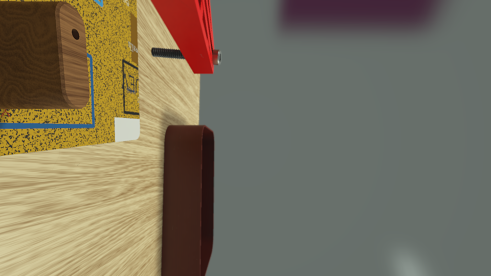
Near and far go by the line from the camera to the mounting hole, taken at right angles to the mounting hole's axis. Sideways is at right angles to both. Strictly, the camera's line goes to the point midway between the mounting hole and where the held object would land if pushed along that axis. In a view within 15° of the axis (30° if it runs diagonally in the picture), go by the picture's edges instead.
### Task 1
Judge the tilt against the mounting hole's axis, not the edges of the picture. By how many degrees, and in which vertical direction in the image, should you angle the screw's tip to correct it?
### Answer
4° down
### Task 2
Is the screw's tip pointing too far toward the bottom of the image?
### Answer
No
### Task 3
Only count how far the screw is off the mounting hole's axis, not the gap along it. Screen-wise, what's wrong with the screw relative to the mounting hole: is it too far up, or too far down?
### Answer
It's too far down on the screen.
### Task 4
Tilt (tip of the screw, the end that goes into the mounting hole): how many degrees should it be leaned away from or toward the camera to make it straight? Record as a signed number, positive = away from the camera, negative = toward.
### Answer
-7°
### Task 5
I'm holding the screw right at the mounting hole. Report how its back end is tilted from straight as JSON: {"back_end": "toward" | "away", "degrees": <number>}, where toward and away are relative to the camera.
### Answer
{"back_end": "toward", "degrees": 7}
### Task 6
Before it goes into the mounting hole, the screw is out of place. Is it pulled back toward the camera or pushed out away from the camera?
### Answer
Pulled back
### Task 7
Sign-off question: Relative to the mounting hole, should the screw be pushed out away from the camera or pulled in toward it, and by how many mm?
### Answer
Out away from the camera, 6 mm
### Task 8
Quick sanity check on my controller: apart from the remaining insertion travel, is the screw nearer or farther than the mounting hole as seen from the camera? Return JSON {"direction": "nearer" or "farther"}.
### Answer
{"direction": "nearer"}
